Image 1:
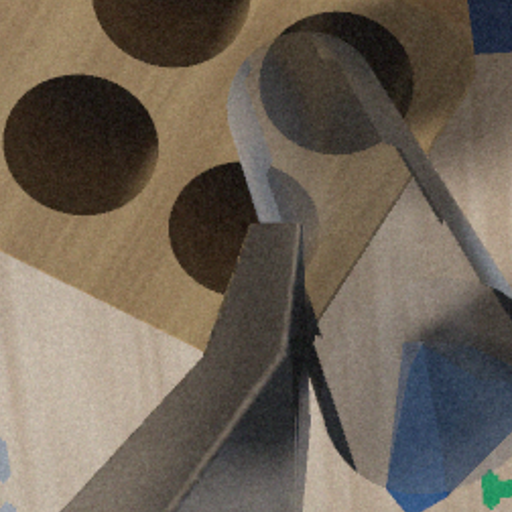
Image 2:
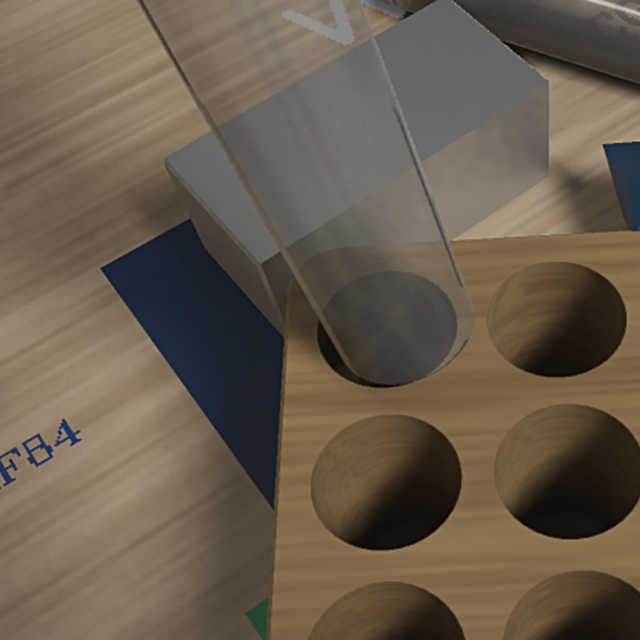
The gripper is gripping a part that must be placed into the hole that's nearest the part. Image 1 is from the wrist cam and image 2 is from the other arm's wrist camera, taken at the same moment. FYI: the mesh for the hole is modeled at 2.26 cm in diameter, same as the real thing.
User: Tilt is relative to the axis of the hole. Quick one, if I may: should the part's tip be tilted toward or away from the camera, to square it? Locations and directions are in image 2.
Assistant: Away
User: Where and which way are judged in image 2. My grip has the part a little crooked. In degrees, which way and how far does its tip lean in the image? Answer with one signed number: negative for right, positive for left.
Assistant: -8.6°
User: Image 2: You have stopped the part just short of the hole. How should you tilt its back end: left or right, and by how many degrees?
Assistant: Right, 8.6°
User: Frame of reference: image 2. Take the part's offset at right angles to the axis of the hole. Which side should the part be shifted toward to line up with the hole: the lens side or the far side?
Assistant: the far side
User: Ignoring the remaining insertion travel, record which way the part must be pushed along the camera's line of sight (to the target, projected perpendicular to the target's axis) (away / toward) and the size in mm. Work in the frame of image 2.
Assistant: Away, 4.1 mm
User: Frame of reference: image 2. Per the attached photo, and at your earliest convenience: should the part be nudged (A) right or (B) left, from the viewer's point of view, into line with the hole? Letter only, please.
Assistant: B
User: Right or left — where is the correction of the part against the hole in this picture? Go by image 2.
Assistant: Left
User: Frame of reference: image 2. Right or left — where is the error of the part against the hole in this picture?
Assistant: Right
